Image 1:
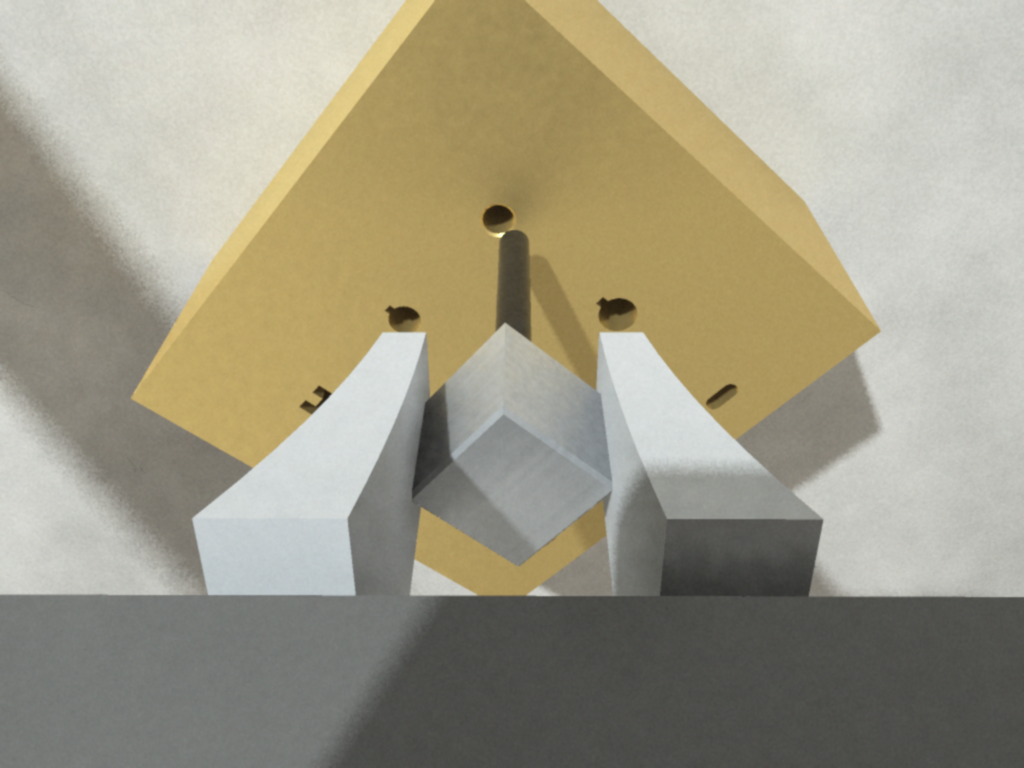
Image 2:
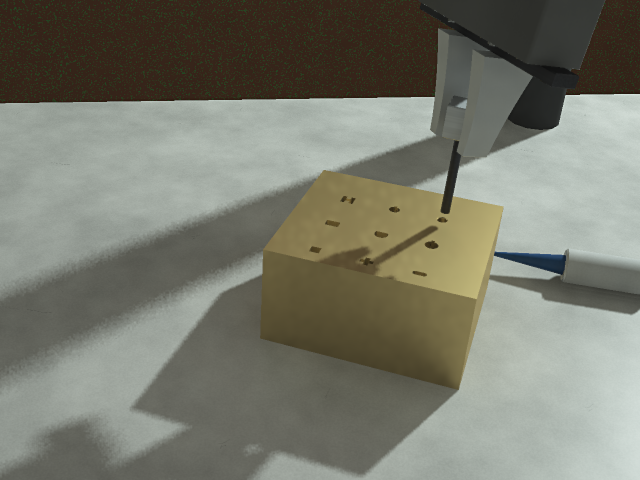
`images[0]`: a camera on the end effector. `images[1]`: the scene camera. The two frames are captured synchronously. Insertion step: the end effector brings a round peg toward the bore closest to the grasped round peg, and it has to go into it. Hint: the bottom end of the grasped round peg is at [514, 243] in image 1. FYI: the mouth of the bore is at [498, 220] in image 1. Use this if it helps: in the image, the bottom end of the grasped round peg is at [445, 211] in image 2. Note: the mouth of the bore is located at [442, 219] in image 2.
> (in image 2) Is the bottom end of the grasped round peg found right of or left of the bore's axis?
right

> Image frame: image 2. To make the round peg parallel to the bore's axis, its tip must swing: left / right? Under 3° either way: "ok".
ok

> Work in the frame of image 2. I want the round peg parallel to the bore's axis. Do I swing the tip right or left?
right

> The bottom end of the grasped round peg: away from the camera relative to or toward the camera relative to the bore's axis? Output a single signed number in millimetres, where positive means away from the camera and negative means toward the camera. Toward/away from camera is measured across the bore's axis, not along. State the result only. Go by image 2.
-2.7

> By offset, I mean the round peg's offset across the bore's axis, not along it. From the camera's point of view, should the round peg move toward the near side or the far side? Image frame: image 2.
Toward the far side.

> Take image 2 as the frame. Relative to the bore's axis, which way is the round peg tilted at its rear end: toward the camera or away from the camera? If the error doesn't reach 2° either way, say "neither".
neither

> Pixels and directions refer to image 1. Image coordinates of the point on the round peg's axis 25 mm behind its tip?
[513, 325]

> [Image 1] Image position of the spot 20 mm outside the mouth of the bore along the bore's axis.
[494, 282]

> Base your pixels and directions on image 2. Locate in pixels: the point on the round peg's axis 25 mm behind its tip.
[453, 167]

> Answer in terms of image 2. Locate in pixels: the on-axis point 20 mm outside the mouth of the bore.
[447, 185]

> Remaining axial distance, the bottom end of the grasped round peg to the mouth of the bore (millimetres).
6.4 mm

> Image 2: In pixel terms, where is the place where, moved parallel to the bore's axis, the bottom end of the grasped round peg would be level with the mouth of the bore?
[443, 222]

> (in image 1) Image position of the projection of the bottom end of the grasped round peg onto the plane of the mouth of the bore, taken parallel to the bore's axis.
[514, 225]
